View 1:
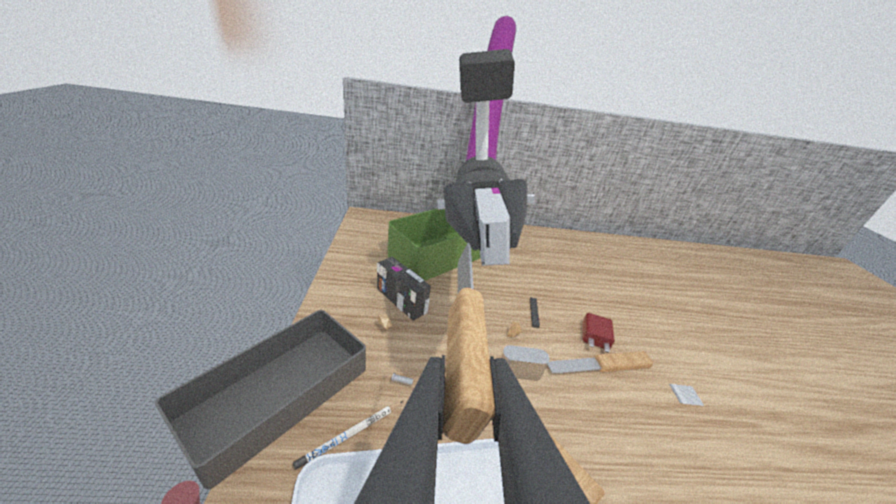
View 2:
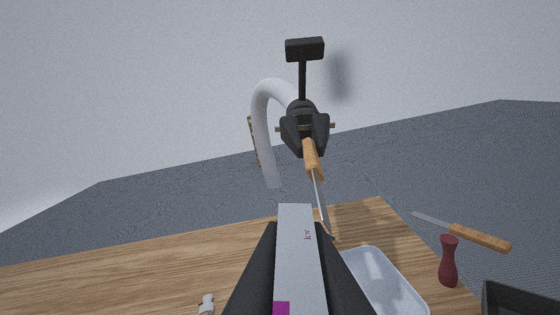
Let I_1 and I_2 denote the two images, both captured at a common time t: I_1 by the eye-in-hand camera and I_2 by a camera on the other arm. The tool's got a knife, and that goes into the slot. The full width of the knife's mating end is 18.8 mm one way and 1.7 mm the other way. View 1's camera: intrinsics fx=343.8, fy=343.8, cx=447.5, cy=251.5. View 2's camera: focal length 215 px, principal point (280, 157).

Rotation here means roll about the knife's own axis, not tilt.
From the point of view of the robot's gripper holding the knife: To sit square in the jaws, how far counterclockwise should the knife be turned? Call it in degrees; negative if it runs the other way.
24
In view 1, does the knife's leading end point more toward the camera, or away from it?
Away
